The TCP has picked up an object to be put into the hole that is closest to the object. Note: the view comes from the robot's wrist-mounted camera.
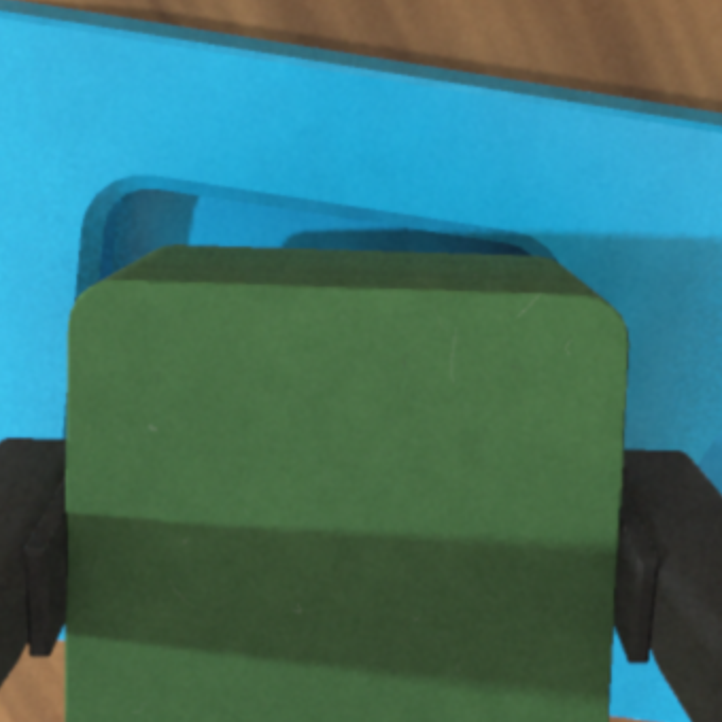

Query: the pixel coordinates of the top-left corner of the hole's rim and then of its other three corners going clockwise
(103, 185), (556, 255), (476, 644), (65, 586)

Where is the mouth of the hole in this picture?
(300, 428)

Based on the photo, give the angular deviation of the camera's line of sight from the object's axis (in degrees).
18

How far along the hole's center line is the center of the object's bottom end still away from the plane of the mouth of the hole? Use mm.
5.5 mm

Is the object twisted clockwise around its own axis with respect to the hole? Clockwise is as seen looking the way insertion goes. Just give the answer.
No

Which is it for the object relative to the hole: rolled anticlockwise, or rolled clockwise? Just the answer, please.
Anticlockwise

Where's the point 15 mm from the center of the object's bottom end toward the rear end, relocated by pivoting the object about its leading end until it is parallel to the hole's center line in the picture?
(344, 537)

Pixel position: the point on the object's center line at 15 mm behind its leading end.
(346, 513)

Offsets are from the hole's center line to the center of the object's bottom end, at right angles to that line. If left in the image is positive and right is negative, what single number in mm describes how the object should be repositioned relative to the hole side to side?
+6.1 mm

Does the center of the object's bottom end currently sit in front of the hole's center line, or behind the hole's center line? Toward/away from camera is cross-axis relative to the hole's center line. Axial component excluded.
Behind

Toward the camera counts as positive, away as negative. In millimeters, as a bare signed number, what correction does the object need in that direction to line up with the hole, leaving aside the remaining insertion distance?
0.7

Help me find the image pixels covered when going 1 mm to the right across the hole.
8.7

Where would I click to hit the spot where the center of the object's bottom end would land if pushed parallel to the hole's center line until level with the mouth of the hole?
(352, 440)

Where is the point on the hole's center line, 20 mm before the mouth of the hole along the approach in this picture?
(283, 520)

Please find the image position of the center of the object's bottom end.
(350, 463)

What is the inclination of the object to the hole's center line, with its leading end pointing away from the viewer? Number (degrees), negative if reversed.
+10

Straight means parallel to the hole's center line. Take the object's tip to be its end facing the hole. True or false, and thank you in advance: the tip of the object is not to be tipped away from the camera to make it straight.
True
